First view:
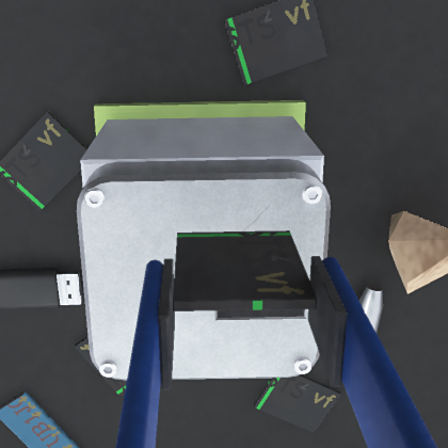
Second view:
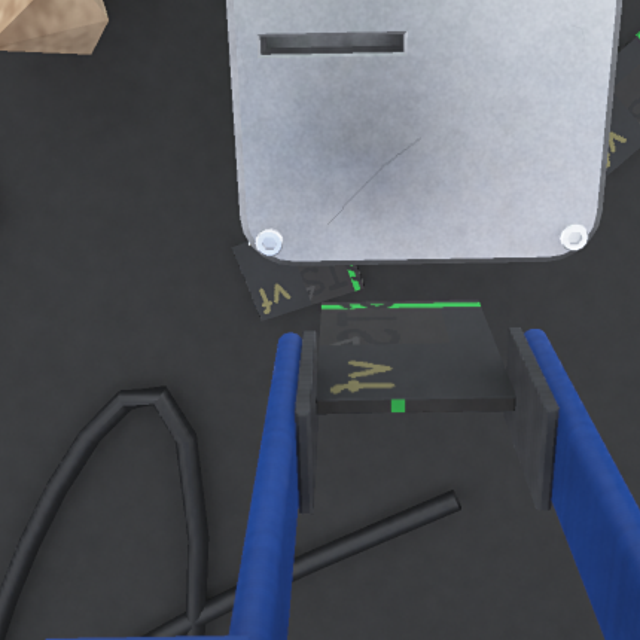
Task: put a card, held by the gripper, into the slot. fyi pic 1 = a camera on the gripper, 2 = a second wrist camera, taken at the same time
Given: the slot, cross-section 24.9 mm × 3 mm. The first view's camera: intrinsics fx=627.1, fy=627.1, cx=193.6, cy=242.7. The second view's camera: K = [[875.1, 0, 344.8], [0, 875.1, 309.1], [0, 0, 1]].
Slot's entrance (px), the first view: (260, 313)
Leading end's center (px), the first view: (233, 235)
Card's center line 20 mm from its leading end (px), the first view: (239, 275)
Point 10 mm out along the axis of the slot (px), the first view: (264, 331)
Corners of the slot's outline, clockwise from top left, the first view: (216, 309), (305, 307), (304, 317), (216, 318)
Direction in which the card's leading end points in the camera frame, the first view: [0.00, -0.37, 0.93]
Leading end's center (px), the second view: (399, 306)
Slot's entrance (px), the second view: (332, 44)
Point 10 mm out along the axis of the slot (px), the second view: (331, 50)
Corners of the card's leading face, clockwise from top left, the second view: (321, 301), (478, 299), (477, 311), (322, 314)
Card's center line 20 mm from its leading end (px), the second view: (408, 362)
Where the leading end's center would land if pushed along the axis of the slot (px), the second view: (389, 243)
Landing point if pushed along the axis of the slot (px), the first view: (225, 191)

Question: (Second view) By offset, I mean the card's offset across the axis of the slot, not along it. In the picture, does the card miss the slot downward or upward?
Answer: It misses downward in the picture.

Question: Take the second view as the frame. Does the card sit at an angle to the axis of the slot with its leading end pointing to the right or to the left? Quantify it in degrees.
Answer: 0.0°

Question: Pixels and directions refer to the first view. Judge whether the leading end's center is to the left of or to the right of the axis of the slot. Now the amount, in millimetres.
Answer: Left, 3 mm

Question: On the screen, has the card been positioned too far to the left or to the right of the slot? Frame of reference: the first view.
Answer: It has been positioned too far to the left.
